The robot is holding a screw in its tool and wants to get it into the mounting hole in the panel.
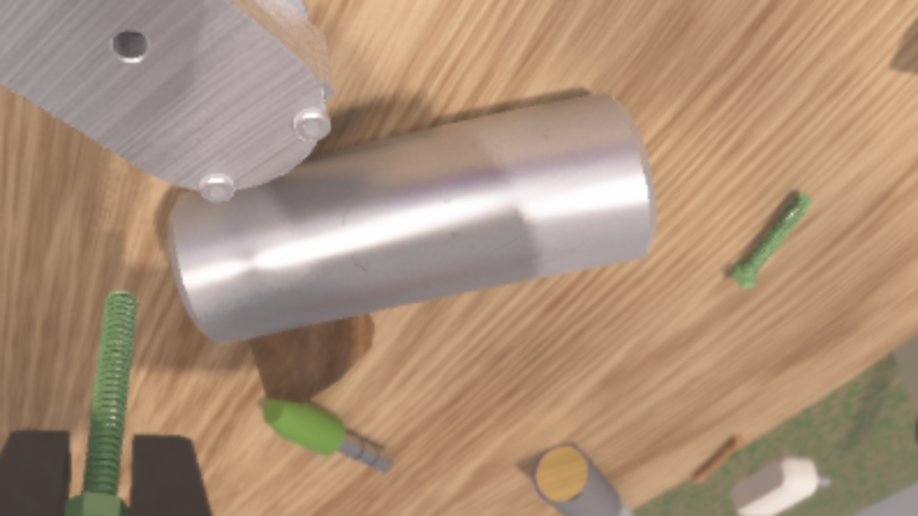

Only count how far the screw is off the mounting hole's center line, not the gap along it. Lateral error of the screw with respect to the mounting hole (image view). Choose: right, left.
Right

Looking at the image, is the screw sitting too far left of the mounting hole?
No

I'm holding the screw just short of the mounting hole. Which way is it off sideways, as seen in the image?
Right.

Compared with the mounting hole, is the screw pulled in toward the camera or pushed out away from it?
Pushed out

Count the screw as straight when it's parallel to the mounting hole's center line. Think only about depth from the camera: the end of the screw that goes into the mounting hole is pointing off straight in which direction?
Away from the camera

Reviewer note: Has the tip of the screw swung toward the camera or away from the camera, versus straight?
The tip has swung 4.3° away from the camera.

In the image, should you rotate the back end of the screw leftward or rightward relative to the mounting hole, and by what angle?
Rightward, 2.7°

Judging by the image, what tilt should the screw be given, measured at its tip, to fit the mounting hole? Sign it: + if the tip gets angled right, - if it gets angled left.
-2.7°

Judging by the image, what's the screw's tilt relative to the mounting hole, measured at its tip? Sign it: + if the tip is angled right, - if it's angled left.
2.7°
